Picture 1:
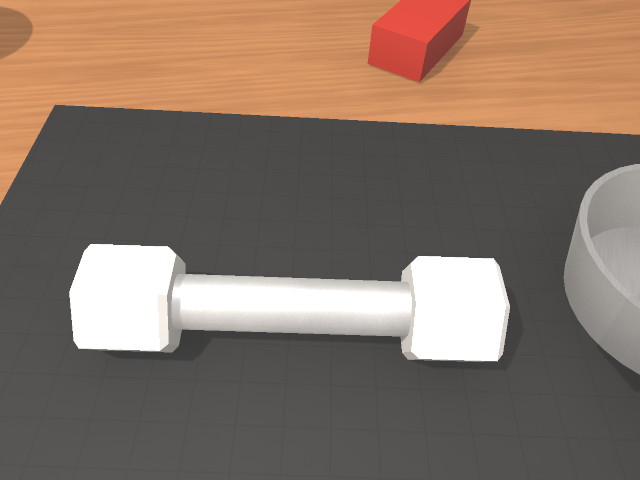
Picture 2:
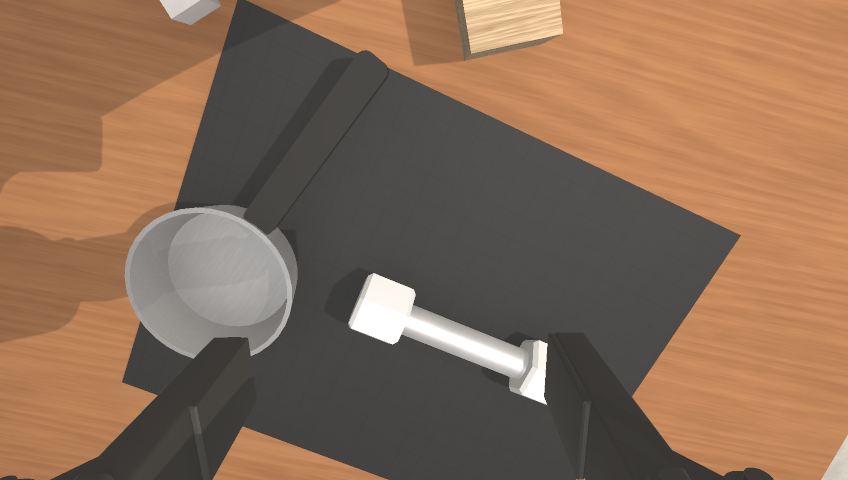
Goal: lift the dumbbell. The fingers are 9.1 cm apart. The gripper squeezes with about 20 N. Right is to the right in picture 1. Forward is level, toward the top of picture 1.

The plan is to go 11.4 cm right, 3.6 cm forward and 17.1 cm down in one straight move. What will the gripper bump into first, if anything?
Nothing
